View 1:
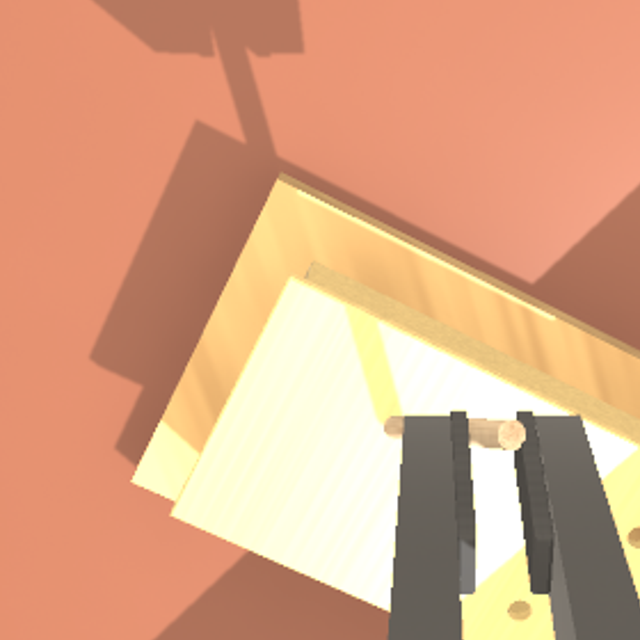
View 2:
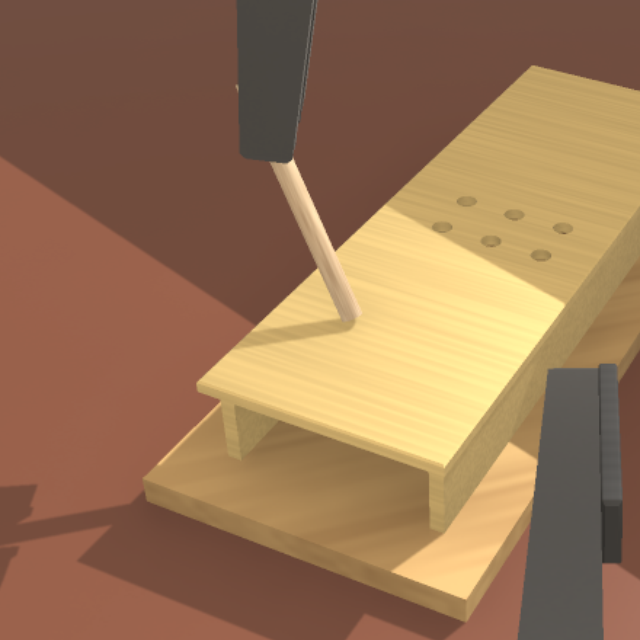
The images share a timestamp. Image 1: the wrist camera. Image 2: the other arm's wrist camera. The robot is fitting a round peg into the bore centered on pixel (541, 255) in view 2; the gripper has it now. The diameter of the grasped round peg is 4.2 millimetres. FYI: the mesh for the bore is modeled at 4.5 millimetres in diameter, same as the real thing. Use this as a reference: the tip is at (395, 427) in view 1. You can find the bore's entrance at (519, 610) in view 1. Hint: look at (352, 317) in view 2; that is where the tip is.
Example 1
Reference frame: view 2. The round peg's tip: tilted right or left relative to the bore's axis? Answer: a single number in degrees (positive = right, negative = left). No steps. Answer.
22

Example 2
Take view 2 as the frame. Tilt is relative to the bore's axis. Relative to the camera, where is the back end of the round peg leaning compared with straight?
Away from the camera

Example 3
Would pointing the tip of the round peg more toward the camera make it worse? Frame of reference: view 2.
Yes

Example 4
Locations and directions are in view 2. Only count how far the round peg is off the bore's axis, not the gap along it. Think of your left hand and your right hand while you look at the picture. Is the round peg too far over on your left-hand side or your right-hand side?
It's too far over on the left-hand side.

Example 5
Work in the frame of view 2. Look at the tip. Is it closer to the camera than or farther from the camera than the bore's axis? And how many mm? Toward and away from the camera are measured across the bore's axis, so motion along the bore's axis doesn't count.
Closer, 22.8 mm

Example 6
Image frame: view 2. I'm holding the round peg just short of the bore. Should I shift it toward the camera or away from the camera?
I should shift it away from the camera.

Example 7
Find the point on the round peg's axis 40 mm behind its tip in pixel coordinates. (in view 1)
(485, 433)

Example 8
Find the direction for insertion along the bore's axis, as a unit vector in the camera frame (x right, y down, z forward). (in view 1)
[0.00, -0.36, 0.93]

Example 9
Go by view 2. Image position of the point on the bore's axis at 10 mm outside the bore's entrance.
(542, 215)

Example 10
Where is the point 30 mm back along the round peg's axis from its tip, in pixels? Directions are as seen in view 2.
(288, 176)

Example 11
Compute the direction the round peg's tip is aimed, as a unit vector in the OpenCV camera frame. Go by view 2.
[0.35, 0.89, 0.27]

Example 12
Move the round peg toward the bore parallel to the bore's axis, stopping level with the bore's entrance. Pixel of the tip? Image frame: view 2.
(352, 322)

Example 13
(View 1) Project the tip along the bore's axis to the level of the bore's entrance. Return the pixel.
(395, 424)

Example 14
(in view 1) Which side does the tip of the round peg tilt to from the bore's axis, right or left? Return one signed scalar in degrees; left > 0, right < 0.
21

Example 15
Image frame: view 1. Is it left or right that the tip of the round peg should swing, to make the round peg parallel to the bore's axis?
Right
